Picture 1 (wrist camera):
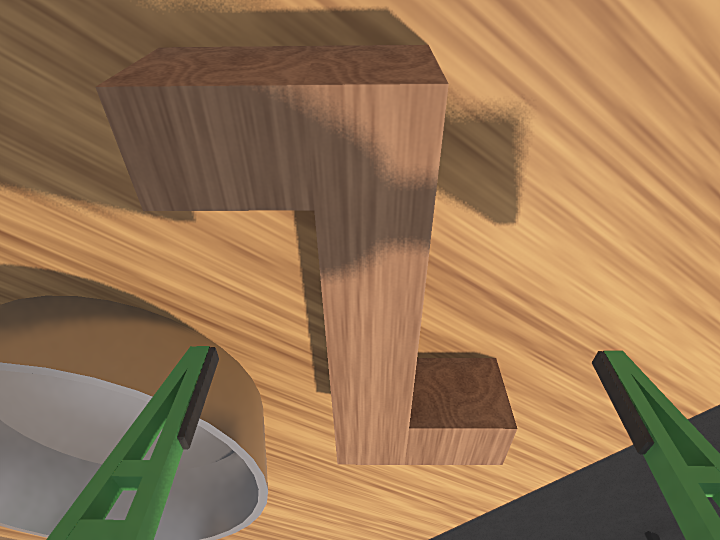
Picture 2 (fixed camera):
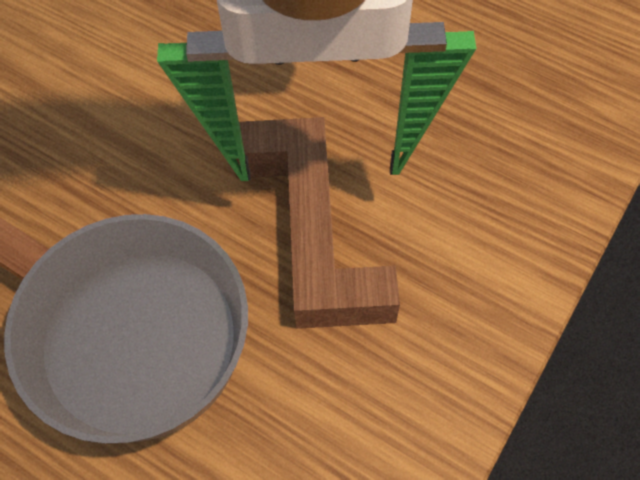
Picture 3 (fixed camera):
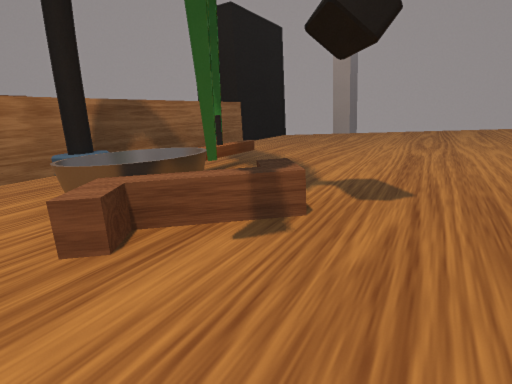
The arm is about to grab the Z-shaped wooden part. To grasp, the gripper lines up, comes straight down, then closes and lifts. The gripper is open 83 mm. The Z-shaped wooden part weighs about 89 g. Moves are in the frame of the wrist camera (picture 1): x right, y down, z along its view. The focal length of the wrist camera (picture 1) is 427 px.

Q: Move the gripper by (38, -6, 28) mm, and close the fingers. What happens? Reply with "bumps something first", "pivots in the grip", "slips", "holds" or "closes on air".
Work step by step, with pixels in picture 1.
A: Open fingertips: (381, 313) and (672, 316)
Their height above the table: 19 mm
Way in: a finger hits the Z-shaped wooden part at (378, 337).
Answer: bumps something first

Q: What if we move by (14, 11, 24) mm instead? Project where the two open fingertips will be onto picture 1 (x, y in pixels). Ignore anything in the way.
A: (298, 375) and (598, 378)

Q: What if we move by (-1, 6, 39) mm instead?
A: (255, 346) and (521, 349)

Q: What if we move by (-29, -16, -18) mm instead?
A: (23, 284) and (486, 288)
